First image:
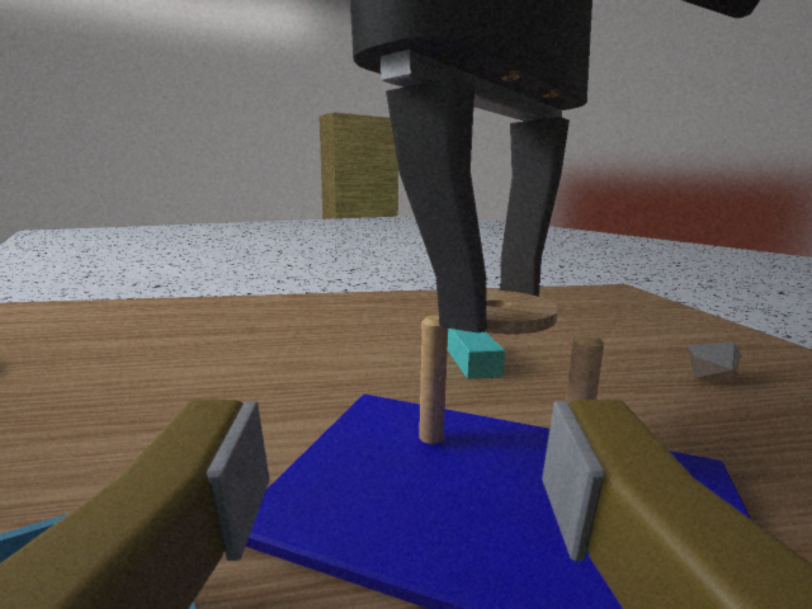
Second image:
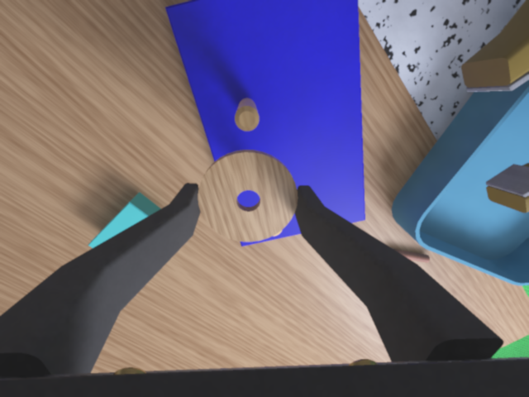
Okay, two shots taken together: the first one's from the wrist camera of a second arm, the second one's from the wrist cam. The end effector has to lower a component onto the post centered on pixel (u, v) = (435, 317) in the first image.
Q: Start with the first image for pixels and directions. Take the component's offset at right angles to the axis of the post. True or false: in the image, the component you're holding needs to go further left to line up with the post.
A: True
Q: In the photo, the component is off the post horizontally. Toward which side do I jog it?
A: The left side
